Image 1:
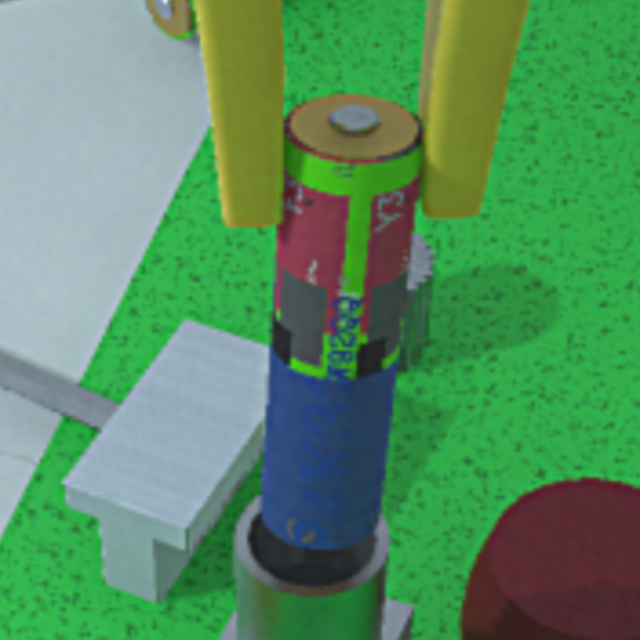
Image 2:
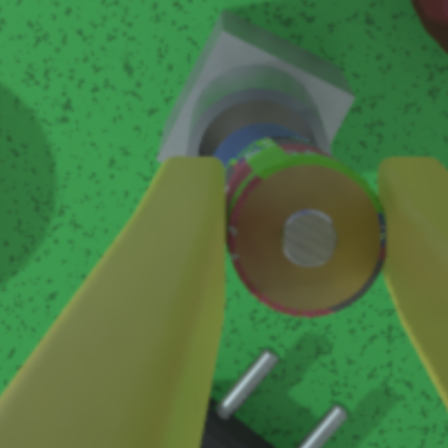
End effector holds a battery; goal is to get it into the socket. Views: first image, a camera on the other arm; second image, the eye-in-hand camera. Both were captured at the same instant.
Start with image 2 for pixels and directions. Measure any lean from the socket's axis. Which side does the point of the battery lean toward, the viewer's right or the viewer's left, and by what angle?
The viewer's left, 3°
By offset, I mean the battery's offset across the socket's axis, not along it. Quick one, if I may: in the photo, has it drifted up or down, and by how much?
Down, 1.6 mm
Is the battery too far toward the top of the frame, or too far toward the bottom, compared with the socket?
Too far toward the bottom
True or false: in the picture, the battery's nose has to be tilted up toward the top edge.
True
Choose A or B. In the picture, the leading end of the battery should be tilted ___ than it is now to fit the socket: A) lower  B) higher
B
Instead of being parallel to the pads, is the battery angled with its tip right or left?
Left
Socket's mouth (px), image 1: (312, 537)
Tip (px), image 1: (320, 512)
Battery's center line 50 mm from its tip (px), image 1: (345, 226)
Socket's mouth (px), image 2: (258, 159)
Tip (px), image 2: (264, 179)
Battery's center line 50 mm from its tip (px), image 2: (295, 220)
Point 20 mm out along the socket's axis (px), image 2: (261, 188)
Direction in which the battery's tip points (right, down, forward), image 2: [0.00, 0.01, 1.00]
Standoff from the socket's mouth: 7.5 mm
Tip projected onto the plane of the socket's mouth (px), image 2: (263, 169)
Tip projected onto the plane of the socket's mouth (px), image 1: (318, 545)
